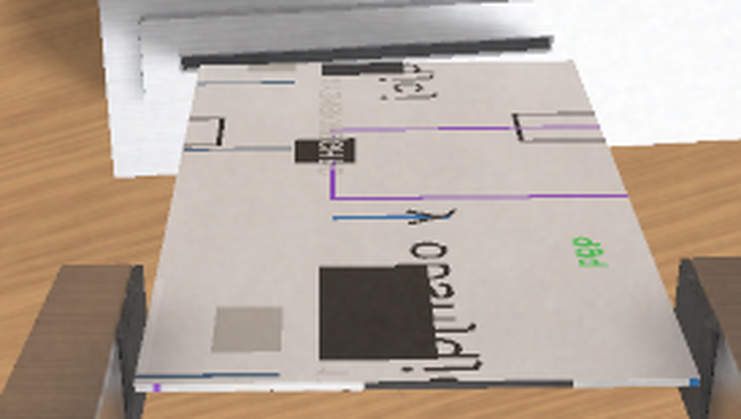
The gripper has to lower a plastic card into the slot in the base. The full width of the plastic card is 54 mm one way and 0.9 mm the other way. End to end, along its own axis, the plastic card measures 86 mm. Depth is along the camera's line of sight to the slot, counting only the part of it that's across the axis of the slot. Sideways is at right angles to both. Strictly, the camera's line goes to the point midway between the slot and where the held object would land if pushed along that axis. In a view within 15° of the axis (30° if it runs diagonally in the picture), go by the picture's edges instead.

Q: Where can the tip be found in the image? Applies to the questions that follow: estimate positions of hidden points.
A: (386, 65)
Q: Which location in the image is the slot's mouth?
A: (368, 54)
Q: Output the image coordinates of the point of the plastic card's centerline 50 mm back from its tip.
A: (400, 218)
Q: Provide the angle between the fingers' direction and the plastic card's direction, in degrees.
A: 0°
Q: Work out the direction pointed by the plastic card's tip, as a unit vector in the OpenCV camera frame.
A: [0.01, -0.52, 0.85]
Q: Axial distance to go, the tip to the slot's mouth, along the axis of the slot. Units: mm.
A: 4.7 mm
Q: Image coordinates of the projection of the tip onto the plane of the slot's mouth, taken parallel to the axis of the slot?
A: (381, 56)
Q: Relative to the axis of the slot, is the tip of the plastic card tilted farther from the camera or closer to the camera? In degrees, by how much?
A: 0°
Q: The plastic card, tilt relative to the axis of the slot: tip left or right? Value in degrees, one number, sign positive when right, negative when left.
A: 9
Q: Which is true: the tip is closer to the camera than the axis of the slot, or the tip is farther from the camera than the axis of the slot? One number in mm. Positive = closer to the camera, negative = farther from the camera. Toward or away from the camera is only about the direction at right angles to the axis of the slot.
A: -1.3
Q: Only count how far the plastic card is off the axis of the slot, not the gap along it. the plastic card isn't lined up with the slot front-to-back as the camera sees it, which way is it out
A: back, away from the camera
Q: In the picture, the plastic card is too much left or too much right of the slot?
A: Too much right
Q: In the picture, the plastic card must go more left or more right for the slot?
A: More left
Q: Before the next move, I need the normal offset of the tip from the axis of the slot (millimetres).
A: 1.9 mm
